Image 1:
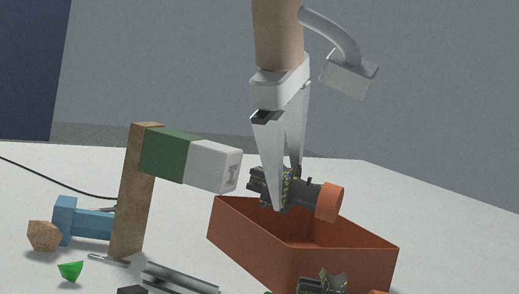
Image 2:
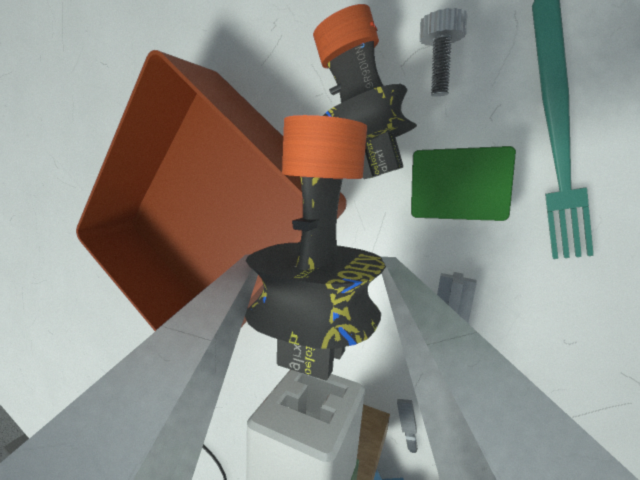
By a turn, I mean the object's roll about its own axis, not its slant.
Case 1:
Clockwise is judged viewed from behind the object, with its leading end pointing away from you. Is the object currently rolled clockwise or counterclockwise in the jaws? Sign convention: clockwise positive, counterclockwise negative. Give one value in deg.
21.6

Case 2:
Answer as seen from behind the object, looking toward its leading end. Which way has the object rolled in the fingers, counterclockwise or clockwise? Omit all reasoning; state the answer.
Clockwise
